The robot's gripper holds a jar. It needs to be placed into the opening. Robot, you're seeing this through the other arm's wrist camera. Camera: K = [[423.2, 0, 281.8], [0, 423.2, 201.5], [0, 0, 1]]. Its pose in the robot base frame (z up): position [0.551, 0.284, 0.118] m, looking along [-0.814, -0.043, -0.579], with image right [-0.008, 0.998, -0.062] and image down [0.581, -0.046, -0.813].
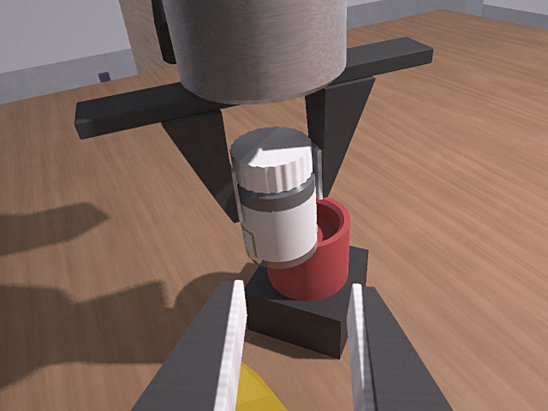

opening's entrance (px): [306, 218]
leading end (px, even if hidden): [281, 245]
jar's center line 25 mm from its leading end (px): [276, 203]
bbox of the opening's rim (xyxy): [272, 199, 340, 241]
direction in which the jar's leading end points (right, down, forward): [0.08, 0.80, 0.60]
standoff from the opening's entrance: 1.8 mm
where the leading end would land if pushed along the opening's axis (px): [281, 248]

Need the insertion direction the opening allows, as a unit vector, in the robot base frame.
[0.00, 0.00, -1.00]

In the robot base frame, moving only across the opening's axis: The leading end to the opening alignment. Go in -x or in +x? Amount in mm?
22.4 mm -x

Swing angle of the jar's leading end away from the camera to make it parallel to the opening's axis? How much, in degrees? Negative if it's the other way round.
-1

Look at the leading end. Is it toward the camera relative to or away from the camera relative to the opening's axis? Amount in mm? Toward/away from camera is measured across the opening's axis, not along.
22.1 mm toward

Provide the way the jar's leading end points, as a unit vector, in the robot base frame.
[-0.02, 0.02, -1.00]

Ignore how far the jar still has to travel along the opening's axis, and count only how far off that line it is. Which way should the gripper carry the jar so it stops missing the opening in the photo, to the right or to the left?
It should carry it to the right.

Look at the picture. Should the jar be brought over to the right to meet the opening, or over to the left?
right
